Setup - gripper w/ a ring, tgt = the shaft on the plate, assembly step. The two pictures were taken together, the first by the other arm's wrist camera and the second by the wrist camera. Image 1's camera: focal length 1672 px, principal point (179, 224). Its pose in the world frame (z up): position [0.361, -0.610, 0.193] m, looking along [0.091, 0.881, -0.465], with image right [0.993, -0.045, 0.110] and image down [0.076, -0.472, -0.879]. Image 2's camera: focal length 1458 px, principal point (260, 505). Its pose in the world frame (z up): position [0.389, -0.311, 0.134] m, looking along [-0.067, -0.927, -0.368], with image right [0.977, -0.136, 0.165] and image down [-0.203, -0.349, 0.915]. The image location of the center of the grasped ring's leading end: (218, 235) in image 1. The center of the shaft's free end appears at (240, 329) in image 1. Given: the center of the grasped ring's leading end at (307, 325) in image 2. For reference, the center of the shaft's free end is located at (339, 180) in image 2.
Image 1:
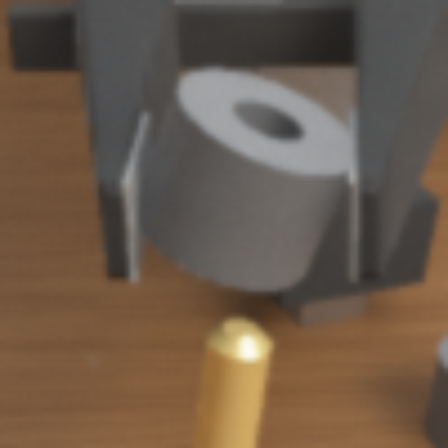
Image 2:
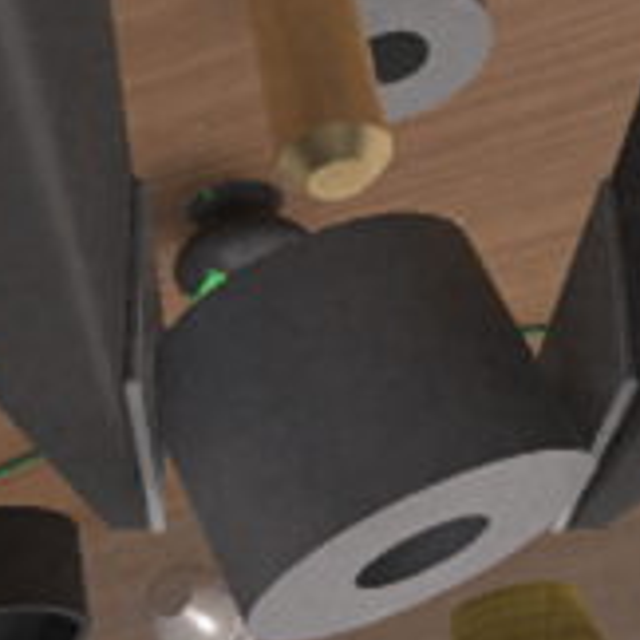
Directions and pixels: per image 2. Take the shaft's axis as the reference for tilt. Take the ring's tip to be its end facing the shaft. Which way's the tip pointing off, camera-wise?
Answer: Toward the camera.
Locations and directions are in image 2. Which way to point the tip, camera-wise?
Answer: Away from the camera.
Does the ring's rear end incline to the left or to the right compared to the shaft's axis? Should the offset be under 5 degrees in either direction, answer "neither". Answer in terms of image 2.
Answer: right
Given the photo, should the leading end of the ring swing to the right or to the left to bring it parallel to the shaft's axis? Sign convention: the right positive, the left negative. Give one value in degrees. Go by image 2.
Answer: 14
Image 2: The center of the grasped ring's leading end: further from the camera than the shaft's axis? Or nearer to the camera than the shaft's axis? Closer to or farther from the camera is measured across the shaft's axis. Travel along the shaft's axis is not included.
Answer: nearer
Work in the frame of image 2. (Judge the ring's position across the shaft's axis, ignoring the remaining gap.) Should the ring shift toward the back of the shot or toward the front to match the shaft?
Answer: Toward the back
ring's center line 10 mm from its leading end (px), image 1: (244, 176)
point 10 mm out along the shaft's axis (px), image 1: (250, 268)
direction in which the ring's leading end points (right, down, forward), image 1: [-0.35, 0.81, 0.47]
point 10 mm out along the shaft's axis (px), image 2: (364, 291)
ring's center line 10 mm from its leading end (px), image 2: (365, 441)
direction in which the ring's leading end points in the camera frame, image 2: [-0.40, -0.86, 0.33]
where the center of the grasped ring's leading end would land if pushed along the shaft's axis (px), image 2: (276, 173)
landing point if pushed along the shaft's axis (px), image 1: (207, 316)
